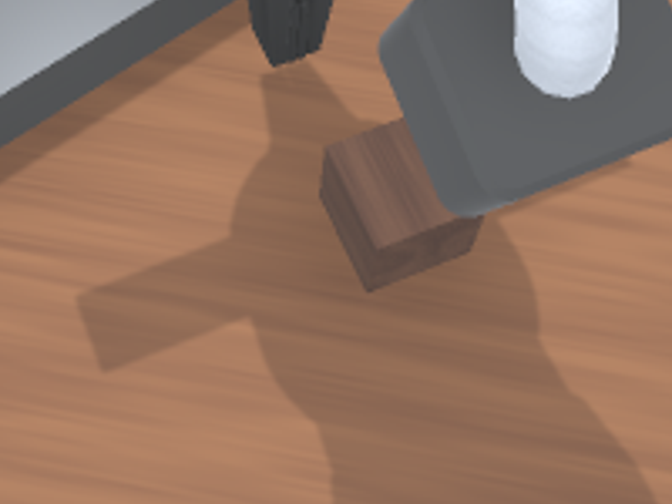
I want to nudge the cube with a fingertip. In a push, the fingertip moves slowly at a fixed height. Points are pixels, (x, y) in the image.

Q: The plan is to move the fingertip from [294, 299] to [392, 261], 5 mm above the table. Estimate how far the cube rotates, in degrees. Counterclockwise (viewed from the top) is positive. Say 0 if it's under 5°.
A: 20
